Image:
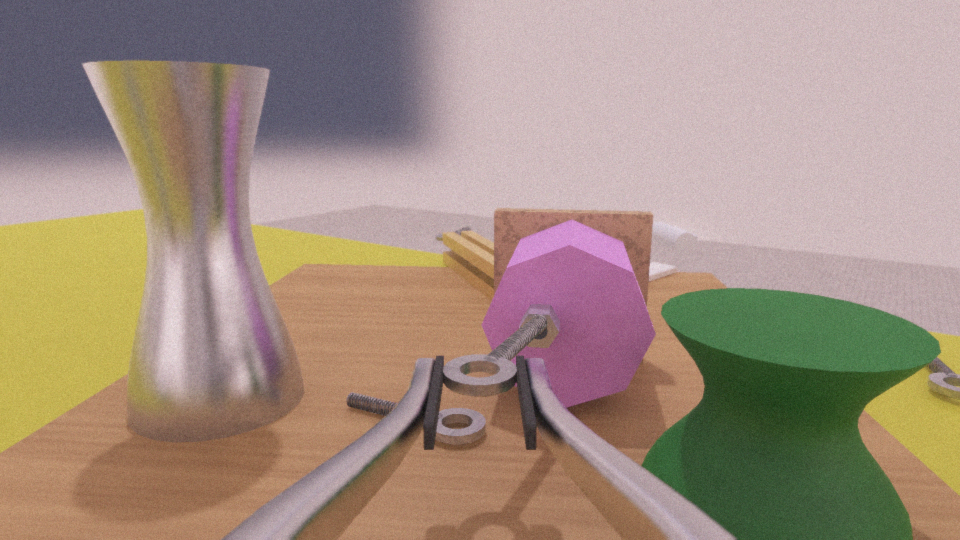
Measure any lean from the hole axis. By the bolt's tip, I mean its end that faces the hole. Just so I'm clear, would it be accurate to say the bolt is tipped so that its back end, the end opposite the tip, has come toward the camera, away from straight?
No

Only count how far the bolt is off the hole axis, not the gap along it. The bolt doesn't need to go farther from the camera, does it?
Yes, it does.

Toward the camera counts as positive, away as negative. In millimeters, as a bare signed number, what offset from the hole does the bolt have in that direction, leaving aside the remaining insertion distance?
3

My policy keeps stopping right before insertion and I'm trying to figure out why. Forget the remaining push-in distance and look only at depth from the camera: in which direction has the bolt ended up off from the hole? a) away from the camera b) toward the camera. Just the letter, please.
b

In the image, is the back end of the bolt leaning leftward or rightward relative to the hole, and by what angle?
Leftward, 16°

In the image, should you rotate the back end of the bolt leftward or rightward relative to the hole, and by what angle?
Rightward, 16°

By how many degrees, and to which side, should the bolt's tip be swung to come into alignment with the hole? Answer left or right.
16 degrees, left
